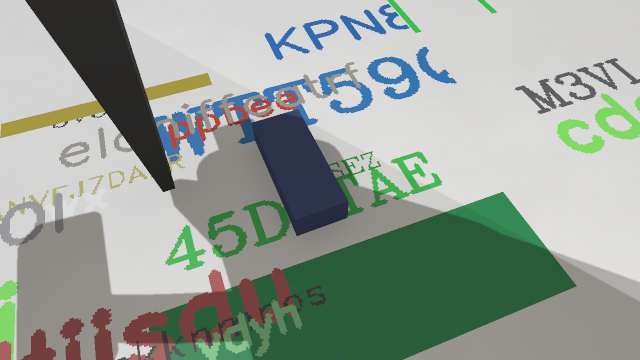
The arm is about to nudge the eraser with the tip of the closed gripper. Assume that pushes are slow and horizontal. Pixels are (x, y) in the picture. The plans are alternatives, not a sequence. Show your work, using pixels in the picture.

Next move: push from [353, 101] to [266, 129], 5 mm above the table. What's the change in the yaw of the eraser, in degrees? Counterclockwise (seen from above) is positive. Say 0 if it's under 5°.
Center of mass: [297, 168]
Looking along the push, its line passes 27 mm right of the center of mass.
Pushing on the right turns it counterclockwise.
Answer: 27

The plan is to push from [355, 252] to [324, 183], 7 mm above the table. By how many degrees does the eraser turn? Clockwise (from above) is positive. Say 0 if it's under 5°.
Center of mass: [297, 168]
Looking along the push, its line passes 8 mm right of the center of mass.
Pushing on the right turns it counterclockwise.
Answer: -8

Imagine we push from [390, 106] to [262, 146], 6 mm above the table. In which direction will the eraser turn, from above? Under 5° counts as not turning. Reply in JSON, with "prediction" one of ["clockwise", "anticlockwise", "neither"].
Center of mass: [297, 168]
Looking along the push, its line passes 17 mm right of the center of mass.
Pushing on the right turns it counterclockwise.
Answer: {"prediction": "anticlockwise"}
